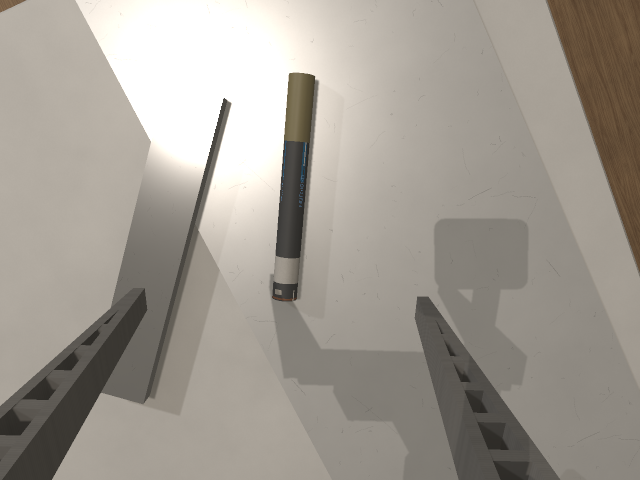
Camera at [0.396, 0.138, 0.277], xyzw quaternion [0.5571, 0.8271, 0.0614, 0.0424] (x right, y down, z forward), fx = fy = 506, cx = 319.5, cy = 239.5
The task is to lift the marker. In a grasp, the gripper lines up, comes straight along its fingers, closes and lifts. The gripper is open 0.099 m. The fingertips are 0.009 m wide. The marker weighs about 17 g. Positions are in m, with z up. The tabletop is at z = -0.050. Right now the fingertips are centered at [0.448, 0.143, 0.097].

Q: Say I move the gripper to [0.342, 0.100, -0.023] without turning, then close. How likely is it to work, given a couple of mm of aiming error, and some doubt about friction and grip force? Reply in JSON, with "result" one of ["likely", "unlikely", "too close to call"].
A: {"result": "unlikely"}
